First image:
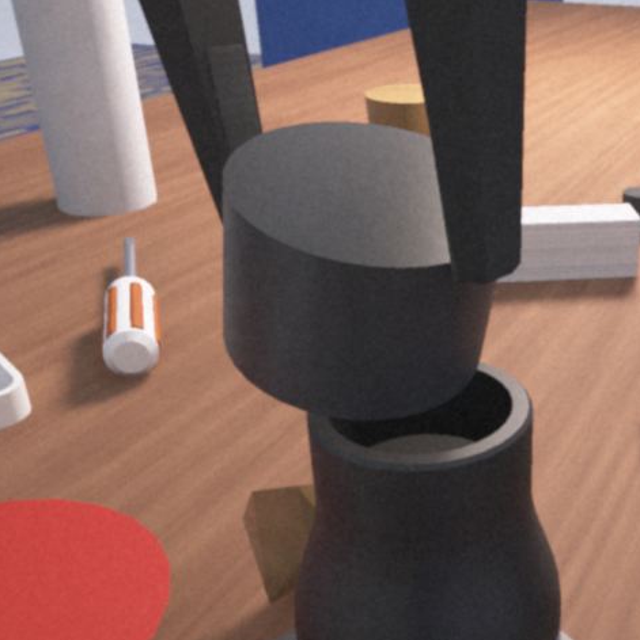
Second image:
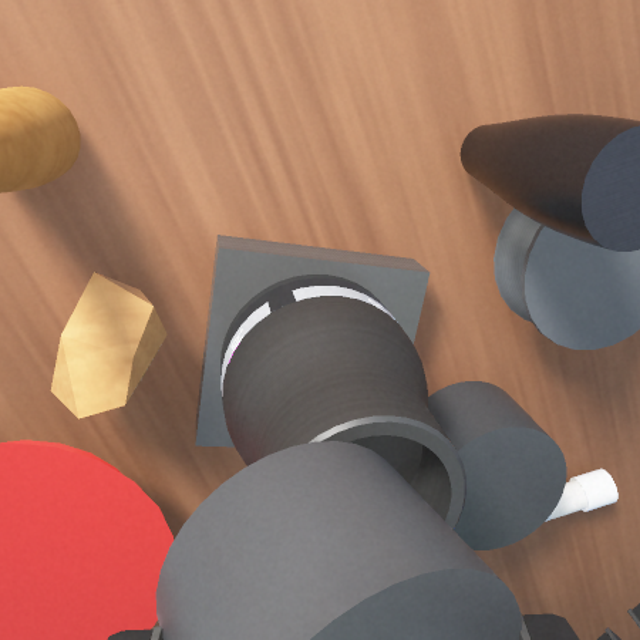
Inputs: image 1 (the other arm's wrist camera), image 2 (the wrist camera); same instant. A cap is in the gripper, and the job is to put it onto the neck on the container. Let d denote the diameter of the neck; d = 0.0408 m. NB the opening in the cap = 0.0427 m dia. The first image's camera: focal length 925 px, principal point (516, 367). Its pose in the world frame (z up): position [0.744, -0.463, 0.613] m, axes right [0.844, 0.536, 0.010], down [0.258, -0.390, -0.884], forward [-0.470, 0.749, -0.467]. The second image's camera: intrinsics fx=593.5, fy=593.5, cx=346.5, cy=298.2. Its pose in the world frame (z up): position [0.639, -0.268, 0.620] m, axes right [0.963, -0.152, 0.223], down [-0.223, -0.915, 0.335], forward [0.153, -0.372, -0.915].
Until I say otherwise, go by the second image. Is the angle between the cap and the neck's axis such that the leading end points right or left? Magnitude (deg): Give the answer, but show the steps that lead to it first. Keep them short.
Leading end at (293, 559)
10 mm back along its center line: (317, 601)
If it were straight, that would be at (302, 604)
The difference has a component of 15.9 px right
At about 6.31 px/mm, that's 15.9 / 6.31 = 2.5 mm
Its rear end leans asin(2.5 / 10) = 14° that way, so its leading end points left
Answer: Left, 14°

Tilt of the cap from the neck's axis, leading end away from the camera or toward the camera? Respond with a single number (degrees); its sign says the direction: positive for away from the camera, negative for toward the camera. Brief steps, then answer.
If it were straight, the cap would be seen about 44° from end-on
It's seen about 49° from end-on
Its rear end leans 49 - 44 = 5° away from the camera, so its leading end points toward the camera
Answer: -5
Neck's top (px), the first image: (420, 403)
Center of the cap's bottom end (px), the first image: (355, 334)
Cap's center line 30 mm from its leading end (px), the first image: (371, 193)
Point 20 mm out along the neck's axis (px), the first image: (416, 302)
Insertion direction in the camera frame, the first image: [-0.01, 0.88, 0.47]
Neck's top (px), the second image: (371, 509)
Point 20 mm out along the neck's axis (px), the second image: (402, 589)
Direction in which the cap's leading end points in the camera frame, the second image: [-0.47, -0.32, 0.82]
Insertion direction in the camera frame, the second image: [-0.22, -0.34, 0.92]
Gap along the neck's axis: 8.7 mm
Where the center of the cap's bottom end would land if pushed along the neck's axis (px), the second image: (287, 525)
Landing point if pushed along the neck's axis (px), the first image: (359, 375)

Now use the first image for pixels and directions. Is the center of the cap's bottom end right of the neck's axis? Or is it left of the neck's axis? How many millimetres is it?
Left, 11.0 mm

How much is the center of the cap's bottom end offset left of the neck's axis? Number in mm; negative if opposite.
11.0
